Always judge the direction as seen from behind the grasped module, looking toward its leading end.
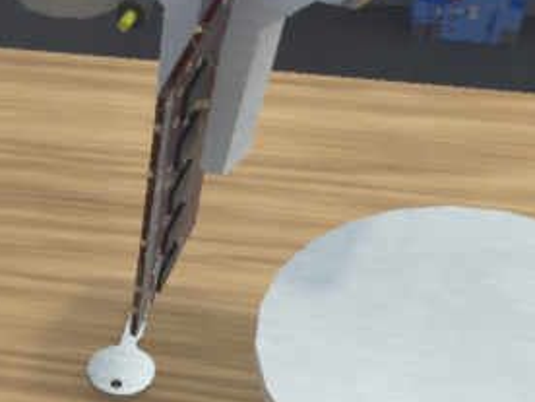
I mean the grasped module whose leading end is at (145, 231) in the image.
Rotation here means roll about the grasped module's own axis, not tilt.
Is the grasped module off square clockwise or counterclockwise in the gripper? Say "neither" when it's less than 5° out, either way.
counterclockwise
